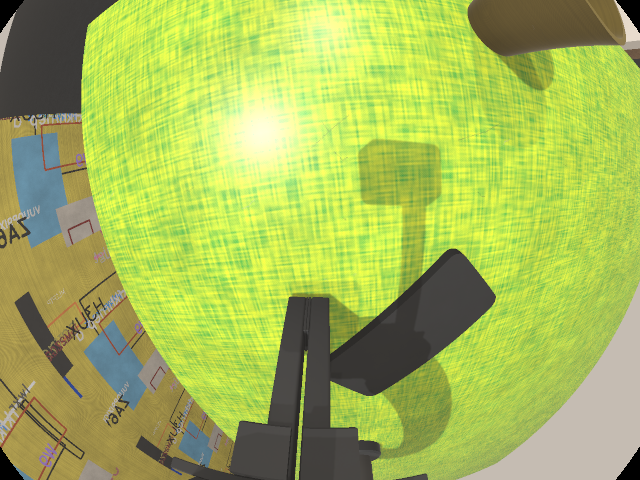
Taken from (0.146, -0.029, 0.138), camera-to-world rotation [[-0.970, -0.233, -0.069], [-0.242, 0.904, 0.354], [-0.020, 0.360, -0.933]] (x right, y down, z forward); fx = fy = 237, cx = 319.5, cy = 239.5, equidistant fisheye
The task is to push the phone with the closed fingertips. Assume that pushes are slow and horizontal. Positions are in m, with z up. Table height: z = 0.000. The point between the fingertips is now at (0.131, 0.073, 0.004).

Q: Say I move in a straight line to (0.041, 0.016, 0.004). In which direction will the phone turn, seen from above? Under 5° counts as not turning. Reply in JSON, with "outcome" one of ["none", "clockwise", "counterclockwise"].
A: {"outcome": "clockwise"}

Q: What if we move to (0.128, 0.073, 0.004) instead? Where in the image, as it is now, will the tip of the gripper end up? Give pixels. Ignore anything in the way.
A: (313, 308)
